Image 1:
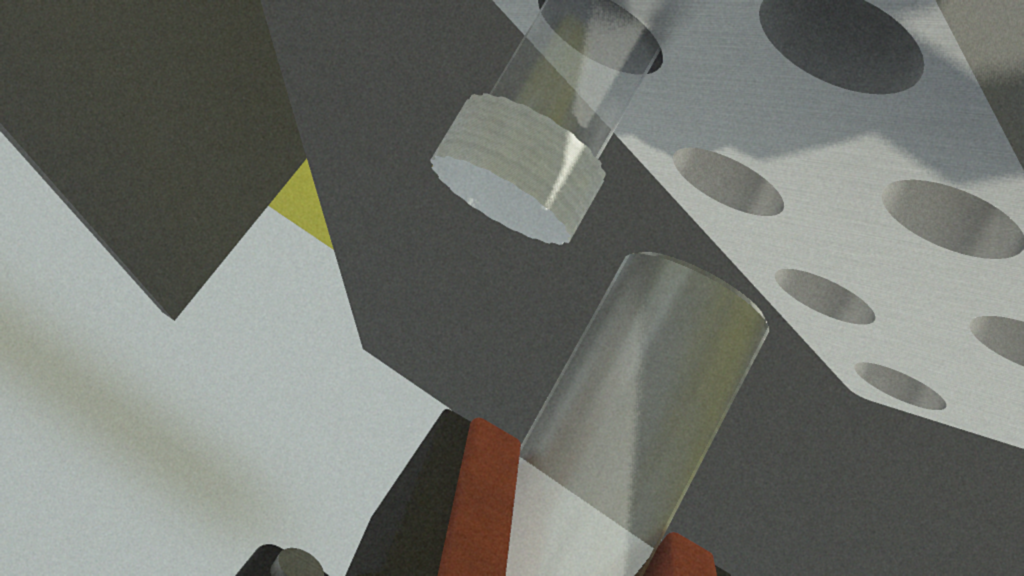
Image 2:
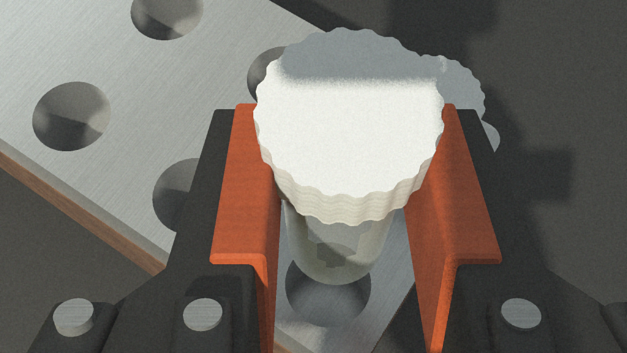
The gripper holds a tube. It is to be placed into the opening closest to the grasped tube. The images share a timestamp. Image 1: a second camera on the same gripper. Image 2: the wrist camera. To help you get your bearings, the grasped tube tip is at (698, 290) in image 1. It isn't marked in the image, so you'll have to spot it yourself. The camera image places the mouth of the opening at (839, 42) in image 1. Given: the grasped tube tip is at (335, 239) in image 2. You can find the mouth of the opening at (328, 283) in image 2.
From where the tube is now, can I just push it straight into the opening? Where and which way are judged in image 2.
Yes. It's lined up and straight, so slide it straight in.
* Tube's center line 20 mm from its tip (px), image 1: (633, 412)
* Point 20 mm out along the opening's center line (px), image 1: (780, 151)
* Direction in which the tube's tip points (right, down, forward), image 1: [0.49, -0.85, 0.19]
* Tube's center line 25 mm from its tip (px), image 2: (339, 204)
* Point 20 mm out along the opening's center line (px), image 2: (329, 267)
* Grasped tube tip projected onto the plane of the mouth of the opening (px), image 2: (331, 281)
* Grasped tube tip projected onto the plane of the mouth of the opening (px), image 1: (832, 40)

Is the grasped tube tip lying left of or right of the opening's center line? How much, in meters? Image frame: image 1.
0.001 m left
